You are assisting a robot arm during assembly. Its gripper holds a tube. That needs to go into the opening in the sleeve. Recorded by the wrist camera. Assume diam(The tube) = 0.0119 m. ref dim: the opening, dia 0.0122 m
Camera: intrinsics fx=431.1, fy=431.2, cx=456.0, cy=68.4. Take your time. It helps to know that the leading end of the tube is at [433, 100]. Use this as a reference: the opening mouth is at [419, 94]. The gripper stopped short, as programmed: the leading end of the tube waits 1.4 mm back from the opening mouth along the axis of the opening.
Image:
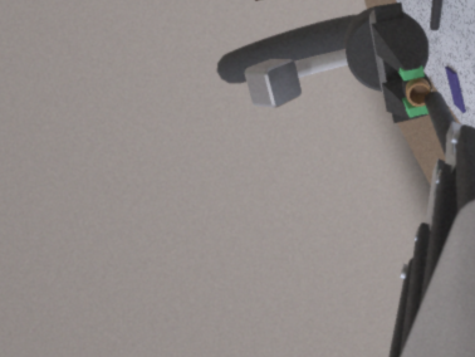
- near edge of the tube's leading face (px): [430, 91]
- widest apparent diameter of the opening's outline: 20 px
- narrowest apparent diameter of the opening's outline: 19 px
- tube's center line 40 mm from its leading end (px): [445, 126]
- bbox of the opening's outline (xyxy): [409, 85, 429, 104]
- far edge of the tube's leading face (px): [436, 108]
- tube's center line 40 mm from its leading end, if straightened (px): [443, 124]
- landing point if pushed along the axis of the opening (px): [433, 99]
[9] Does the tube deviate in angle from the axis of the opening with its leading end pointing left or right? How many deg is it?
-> left, 1°
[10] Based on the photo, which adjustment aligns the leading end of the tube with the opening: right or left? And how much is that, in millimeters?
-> left, 7 mm
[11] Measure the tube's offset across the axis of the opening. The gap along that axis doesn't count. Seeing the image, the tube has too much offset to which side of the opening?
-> The right
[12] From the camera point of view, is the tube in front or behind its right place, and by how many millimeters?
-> Behind, 6 mm
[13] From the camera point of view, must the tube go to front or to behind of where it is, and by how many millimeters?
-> To front, 6 mm
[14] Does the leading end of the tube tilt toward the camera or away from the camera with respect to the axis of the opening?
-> toward
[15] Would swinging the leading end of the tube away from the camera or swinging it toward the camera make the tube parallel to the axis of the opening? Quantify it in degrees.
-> away, 2°
